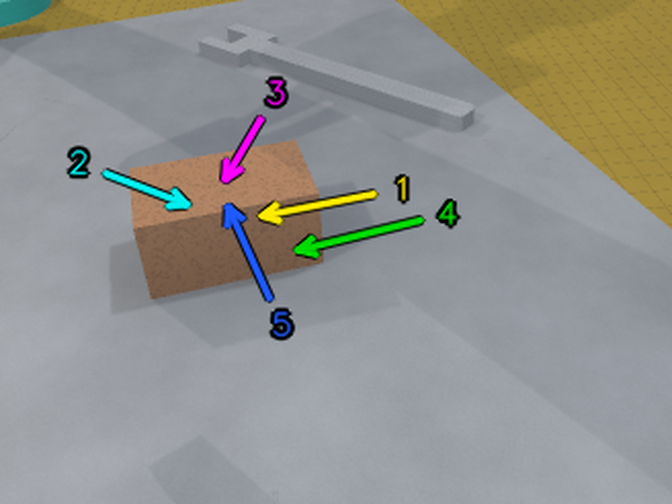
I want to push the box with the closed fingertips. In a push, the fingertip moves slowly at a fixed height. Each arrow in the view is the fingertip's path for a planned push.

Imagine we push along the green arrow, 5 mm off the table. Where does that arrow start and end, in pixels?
From [420, 220] to [298, 250]

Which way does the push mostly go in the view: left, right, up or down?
left

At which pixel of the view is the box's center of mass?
[226, 215]

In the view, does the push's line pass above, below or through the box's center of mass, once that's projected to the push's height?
Below it

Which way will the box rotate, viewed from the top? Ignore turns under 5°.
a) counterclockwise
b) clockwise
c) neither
b
